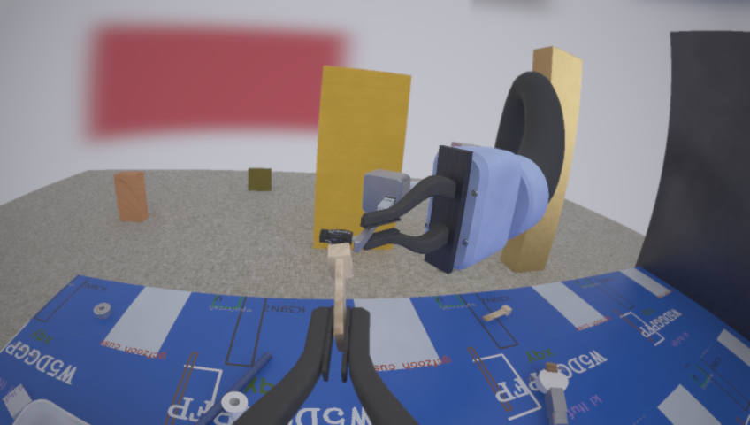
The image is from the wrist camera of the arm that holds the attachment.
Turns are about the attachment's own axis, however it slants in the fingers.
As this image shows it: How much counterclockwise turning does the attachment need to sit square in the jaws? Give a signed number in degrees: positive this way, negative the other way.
-5

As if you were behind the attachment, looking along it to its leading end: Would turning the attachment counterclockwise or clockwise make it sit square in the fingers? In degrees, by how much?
5 degrees clockwise
